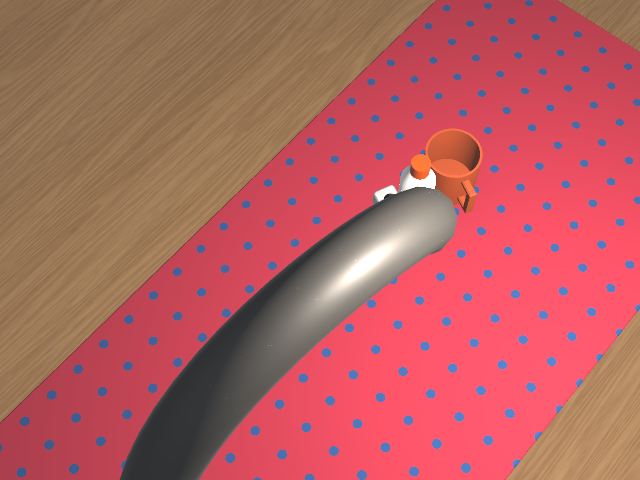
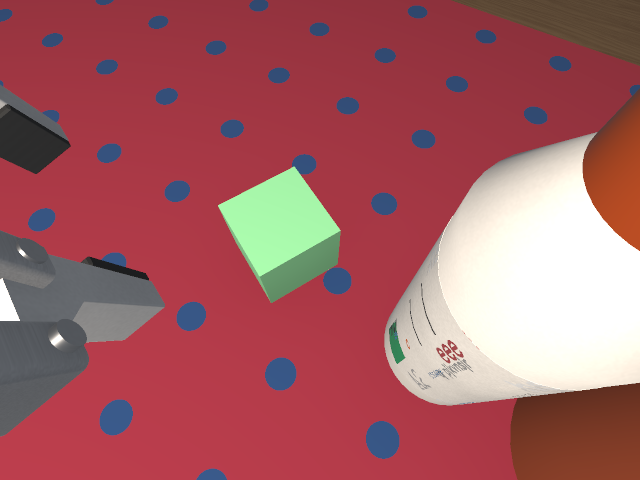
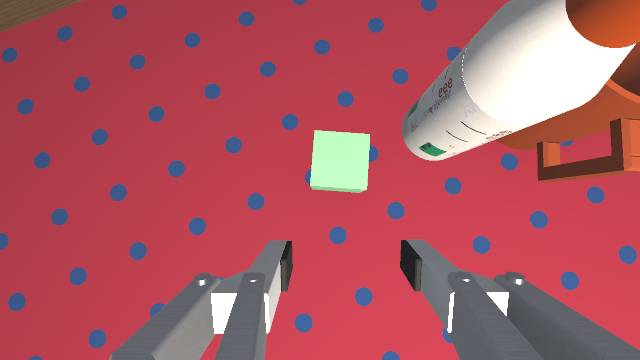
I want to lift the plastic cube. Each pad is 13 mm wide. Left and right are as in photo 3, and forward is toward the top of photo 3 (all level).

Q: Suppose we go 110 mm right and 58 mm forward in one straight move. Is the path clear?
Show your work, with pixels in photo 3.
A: Path of the gripper's tip: (346, 253) to (585, 123)
Height above the table: 91 mm to 91 mm
After 112 mm, a finger hits the bottle at (513, 122).
Answer: No
